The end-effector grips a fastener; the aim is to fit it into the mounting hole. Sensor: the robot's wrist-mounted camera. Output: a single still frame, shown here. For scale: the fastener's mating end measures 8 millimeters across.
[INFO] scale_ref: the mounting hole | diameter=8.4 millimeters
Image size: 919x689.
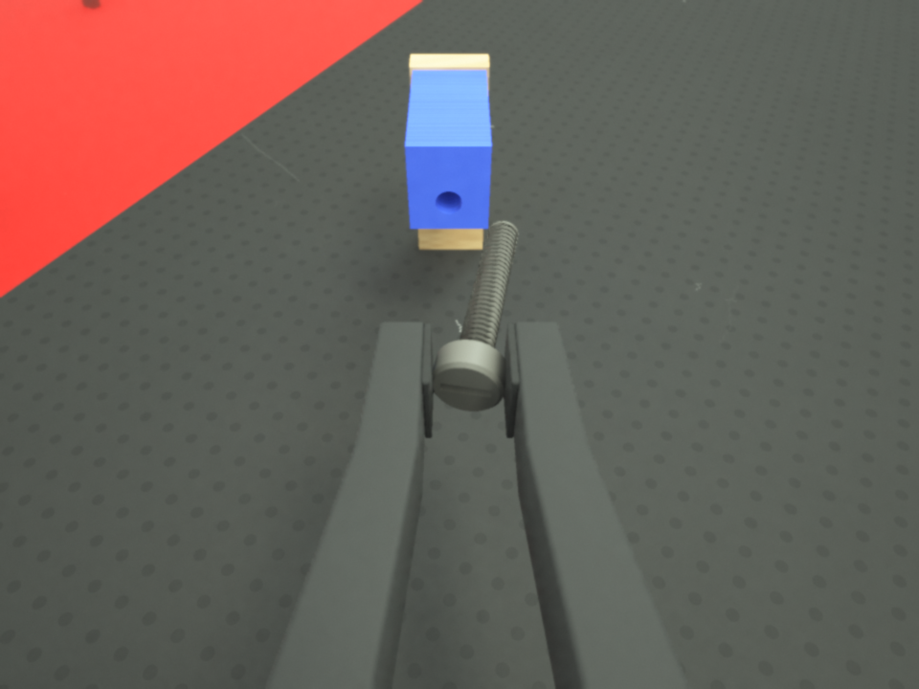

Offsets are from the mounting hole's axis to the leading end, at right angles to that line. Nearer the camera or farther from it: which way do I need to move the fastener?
Farther from it.
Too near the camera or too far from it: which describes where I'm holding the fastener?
Too near the camera.
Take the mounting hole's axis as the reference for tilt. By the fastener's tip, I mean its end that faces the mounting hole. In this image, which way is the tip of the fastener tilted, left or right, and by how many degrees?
Right, 11 degrees
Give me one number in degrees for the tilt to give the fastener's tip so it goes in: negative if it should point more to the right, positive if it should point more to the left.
+11°
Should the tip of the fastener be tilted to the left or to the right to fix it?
The tip should be tilted to the left.
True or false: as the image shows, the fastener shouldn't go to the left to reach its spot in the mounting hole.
False
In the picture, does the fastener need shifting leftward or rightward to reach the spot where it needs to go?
It needs shifting leftward.
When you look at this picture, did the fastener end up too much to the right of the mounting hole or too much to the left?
right
